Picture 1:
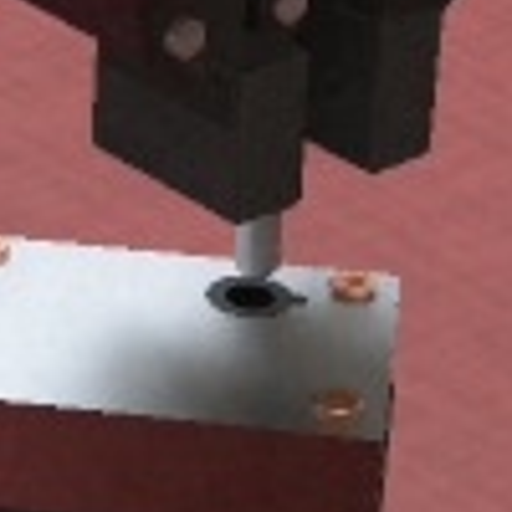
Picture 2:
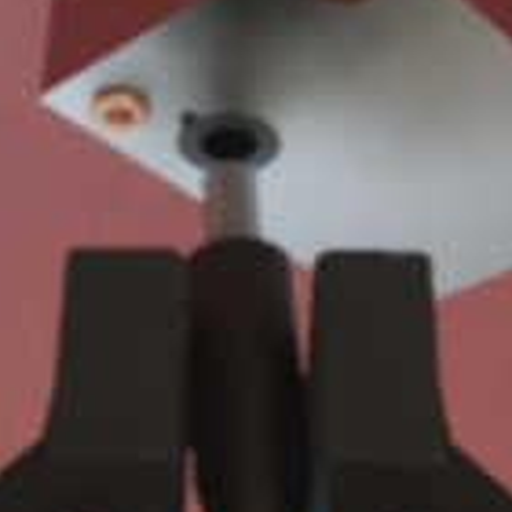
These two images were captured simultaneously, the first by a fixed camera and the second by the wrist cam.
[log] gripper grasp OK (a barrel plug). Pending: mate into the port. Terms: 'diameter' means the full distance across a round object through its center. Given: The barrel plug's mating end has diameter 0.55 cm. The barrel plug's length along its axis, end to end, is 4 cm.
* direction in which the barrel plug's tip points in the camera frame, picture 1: [0.09, 0.85, 0.52]
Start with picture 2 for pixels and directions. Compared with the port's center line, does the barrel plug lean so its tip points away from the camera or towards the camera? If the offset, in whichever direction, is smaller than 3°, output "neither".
neither
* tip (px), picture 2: (228, 172)
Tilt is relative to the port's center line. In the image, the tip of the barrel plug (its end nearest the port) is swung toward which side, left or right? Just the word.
left
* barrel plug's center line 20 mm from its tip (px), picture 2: (242, 350)
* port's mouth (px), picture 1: (249, 296)
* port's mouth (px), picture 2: (228, 144)
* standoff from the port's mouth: 4.2 mm
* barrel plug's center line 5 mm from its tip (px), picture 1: (257, 234)
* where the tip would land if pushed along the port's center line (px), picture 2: (229, 138)
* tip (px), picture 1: (257, 270)
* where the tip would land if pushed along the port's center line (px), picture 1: (255, 300)
